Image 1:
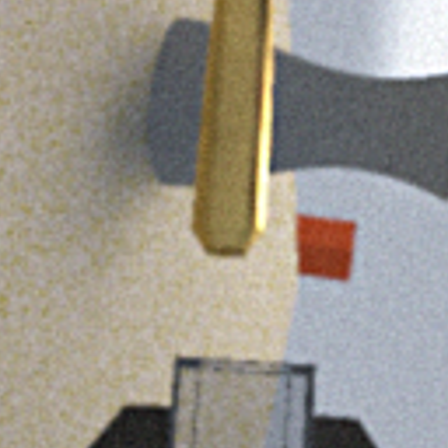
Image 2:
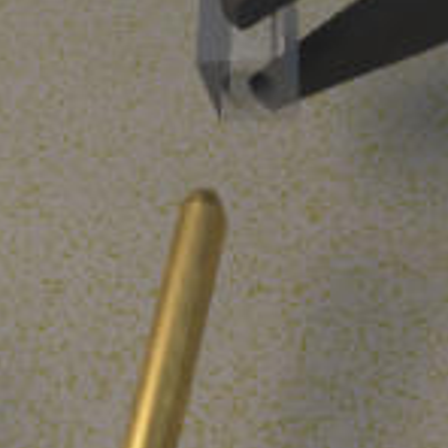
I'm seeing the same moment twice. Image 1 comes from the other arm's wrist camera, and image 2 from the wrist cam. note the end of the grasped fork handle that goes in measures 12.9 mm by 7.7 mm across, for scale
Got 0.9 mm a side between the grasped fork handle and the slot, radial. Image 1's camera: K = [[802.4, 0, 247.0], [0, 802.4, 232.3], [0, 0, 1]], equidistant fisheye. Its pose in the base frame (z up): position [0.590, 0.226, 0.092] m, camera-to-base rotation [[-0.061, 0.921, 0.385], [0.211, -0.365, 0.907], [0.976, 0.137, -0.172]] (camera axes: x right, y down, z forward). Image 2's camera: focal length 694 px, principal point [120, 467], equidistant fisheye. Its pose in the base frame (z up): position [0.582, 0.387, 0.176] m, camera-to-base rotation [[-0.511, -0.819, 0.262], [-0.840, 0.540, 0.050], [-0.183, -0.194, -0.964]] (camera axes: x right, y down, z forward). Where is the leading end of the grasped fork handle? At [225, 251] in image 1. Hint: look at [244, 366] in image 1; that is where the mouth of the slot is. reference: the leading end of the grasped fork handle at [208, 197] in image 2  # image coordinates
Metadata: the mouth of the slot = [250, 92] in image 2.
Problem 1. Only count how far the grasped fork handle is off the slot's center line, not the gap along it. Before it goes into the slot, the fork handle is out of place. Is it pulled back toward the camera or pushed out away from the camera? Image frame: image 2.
Pushed out
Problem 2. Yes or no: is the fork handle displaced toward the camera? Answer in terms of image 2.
No
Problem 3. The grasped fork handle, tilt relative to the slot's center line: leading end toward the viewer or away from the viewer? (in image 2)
Toward
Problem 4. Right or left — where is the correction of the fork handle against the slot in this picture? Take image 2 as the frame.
Right
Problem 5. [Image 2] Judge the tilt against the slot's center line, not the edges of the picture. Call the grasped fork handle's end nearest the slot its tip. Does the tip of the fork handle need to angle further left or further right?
Further left
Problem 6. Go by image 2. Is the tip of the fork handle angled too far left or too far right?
Too far right
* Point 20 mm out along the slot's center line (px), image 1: [251, 246]
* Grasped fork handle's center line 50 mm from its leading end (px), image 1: [241, 28]
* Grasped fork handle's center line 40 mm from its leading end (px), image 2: [161, 400]
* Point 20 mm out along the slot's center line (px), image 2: [246, 180]
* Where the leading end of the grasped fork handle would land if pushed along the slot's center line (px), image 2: [213, 107]
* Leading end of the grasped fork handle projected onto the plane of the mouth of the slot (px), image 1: [217, 370]
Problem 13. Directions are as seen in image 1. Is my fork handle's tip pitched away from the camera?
No.
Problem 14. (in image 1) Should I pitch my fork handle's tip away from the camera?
Yes.
